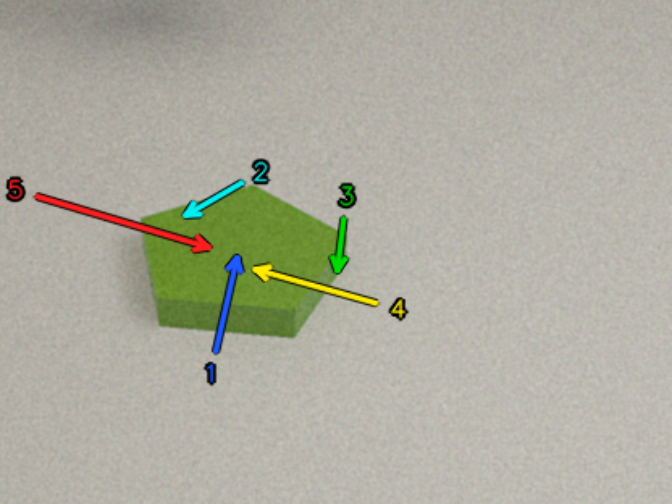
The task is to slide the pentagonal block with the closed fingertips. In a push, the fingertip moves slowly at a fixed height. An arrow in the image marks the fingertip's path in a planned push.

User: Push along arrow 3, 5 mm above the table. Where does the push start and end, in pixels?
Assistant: From (343, 218) to (337, 270)

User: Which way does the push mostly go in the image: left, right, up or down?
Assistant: down

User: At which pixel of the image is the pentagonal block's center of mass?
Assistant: (239, 261)

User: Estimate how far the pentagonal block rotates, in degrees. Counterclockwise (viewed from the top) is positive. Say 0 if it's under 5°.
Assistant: -24
